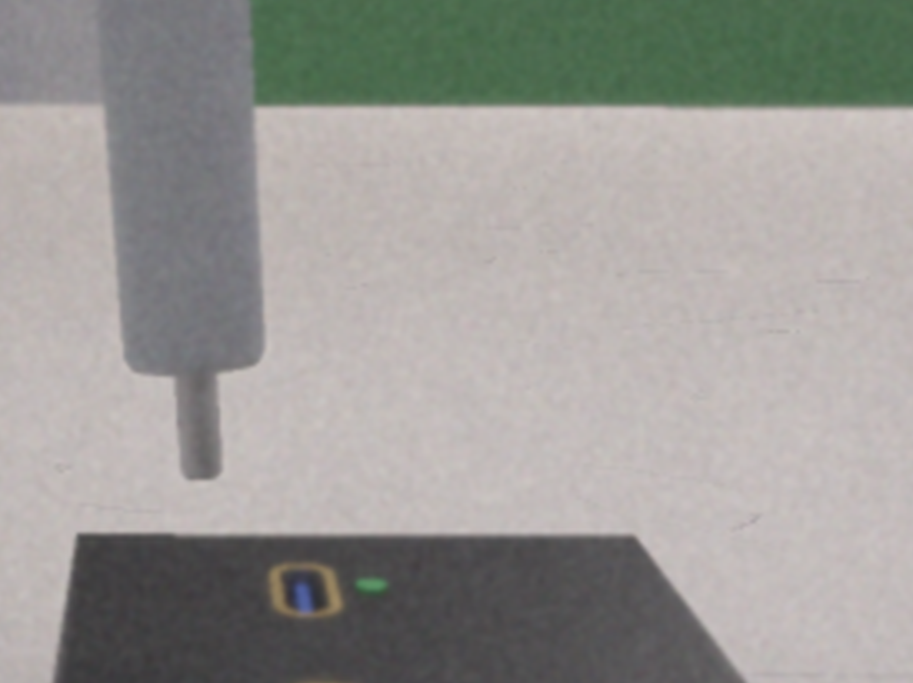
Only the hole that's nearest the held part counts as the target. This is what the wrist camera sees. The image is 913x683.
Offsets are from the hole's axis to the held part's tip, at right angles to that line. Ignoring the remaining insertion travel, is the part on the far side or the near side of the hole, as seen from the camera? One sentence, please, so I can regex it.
It is on the near side.
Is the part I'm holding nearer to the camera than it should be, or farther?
It's nearer than it should be.
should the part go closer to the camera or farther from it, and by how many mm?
farther from the camera, 2.4 mm
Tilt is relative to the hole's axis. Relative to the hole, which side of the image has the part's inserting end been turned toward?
Right
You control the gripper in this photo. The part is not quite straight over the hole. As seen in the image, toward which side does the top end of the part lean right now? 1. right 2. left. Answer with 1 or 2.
2
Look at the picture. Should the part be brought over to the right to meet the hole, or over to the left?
right
